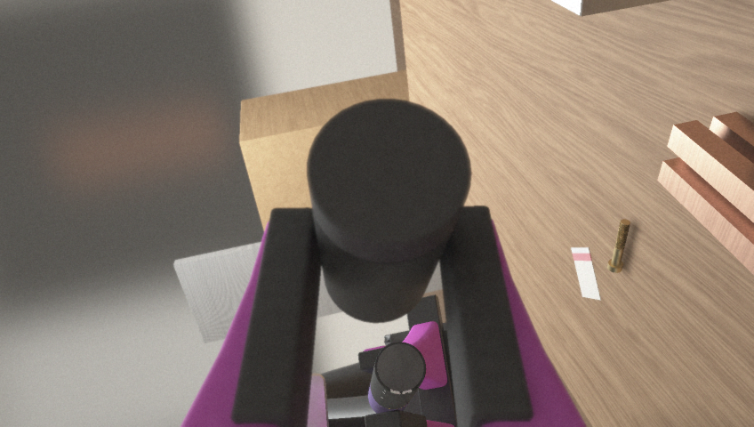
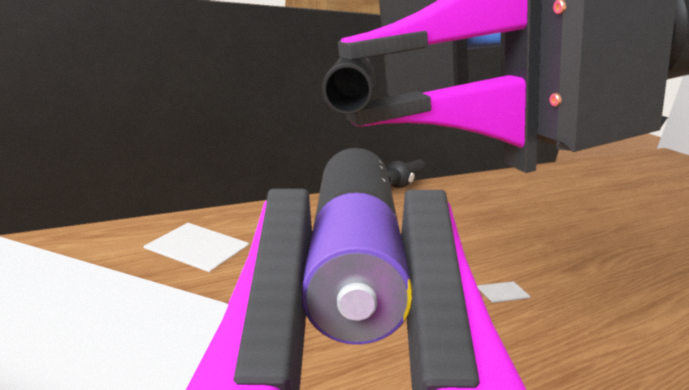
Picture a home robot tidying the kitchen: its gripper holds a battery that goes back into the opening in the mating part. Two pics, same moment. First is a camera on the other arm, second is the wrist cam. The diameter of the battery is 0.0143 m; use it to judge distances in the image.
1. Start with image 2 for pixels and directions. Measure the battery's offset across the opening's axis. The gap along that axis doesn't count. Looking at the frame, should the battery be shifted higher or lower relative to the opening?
Higher
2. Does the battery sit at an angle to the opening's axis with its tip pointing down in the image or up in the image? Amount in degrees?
down, 1 deg
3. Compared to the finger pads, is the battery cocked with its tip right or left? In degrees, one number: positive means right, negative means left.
0
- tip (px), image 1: (400, 367)
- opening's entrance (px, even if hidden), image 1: (376, 271)
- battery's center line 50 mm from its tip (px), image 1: (388, 396)
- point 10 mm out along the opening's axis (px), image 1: (374, 287)
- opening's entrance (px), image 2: (347, 89)
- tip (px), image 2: (355, 179)
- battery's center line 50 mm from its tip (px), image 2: (356, 299)
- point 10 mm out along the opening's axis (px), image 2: (344, 94)
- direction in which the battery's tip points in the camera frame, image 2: [0.01, -0.34, 0.94]
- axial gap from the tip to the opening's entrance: 69.2 mm
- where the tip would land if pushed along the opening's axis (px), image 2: (367, 114)
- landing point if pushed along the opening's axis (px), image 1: (433, 306)
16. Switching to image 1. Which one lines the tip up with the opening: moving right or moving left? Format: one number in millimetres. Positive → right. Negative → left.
-10.7
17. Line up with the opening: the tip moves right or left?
left
